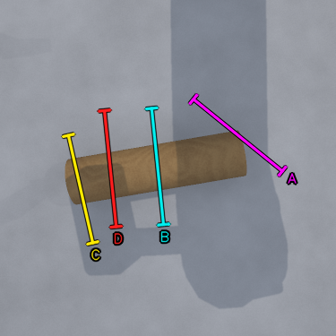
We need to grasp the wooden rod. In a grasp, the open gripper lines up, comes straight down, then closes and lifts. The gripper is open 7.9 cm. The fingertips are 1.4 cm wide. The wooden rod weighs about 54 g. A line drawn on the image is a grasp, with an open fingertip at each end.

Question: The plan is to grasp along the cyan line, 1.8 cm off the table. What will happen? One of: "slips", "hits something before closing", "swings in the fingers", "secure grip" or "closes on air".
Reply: secure grip
